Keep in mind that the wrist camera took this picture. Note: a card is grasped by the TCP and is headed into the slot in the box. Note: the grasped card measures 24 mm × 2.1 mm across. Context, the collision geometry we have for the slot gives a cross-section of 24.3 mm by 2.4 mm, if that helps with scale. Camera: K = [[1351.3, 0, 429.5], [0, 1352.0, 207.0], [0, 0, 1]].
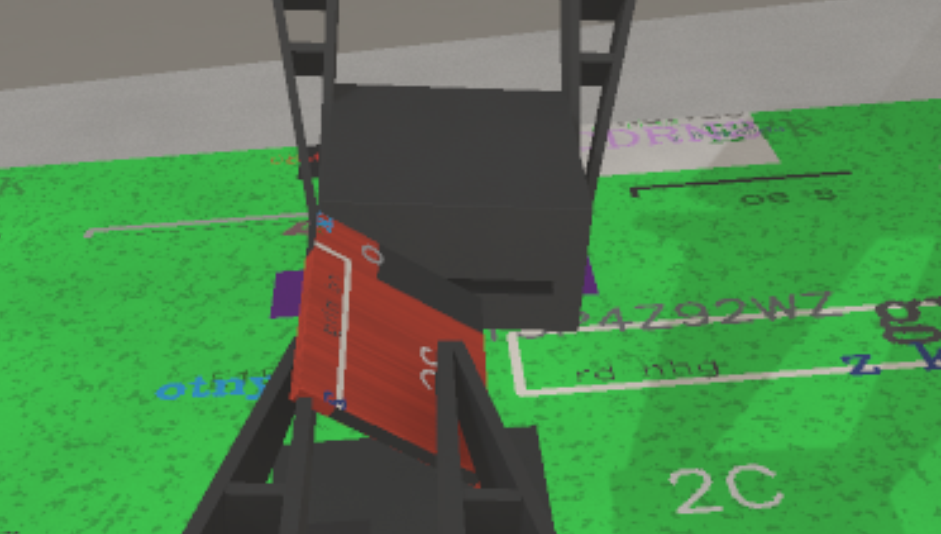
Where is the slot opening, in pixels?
(468, 286)
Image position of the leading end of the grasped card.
(397, 260)
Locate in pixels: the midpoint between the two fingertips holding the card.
(377, 360)
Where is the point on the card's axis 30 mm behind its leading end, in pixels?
(394, 428)
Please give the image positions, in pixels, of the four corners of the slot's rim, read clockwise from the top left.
(383, 276), (554, 281), (553, 295), (383, 290)
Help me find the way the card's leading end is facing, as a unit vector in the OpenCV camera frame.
[-0.01, -0.56, 0.83]
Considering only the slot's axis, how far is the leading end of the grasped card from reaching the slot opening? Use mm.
19.0 mm
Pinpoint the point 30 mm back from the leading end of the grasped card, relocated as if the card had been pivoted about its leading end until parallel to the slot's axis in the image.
(395, 415)
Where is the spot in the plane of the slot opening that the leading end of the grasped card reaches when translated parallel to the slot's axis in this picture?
(398, 184)
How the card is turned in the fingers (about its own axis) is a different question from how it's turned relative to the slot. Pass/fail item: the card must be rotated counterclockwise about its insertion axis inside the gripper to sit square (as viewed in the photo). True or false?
True
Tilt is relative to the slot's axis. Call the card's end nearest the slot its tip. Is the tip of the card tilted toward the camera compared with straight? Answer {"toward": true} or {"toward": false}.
{"toward": true}
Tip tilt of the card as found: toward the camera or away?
As found, the tip is tilted 3.4° toward the camera.
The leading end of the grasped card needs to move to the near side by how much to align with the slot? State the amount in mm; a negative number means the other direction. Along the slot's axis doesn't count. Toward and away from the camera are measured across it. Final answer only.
-16.9
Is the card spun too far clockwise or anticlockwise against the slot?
clockwise
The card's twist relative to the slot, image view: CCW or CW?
CW
